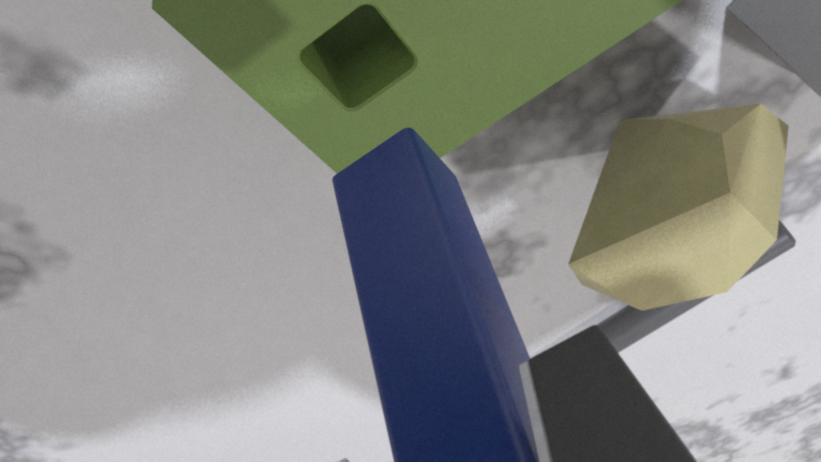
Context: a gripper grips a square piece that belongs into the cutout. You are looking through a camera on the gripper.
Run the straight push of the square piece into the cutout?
Yes. It's lined up and straight, so guide it straight in.
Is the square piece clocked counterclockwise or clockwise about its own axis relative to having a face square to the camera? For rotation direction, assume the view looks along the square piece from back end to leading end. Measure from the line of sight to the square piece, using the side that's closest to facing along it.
counterclockwise
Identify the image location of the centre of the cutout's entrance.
(359, 60)
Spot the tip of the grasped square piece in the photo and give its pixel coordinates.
(395, 177)
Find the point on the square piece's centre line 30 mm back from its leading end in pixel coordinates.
(476, 434)
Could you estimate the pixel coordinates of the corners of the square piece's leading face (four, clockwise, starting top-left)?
(328, 177), (408, 122), (458, 178), (383, 226)
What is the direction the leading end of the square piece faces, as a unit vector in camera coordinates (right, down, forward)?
[-0.22, -0.71, 0.67]
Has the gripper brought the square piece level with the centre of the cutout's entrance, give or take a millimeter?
no
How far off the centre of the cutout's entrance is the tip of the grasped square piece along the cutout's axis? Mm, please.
23 mm
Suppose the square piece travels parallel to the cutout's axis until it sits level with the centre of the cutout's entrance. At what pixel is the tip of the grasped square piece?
(359, 62)
